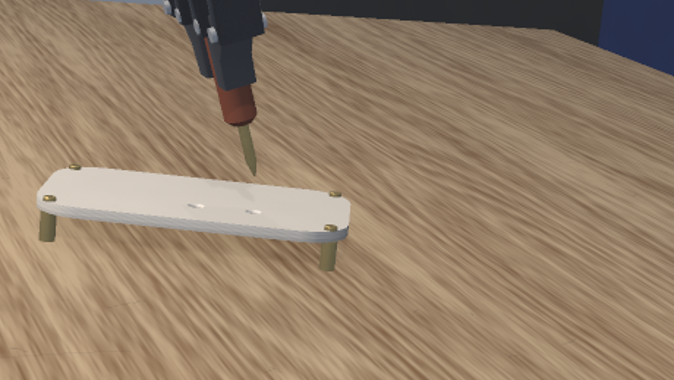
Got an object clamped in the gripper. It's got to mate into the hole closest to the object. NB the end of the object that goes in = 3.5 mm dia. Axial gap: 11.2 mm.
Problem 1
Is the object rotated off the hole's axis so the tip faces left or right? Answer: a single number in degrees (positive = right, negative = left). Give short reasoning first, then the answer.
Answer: Tip at (255, 176)
20 mm back along its center line: (240, 117)
If it were straight, that would be at (260, 114)
The difference has a component of 19.4 px left
At about 3.2 px/mm, that's 19.4 / 3.2 = 6.1 mm
Its top leans asin(6.1 / 20) = 18° that way, so its tip points right
Final answer: 18
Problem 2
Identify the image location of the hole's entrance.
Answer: (253, 211)
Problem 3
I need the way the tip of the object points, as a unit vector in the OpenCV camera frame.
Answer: [0.19, 0.92, 0.35]
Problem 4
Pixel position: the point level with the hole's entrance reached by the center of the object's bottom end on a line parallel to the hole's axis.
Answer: (251, 211)
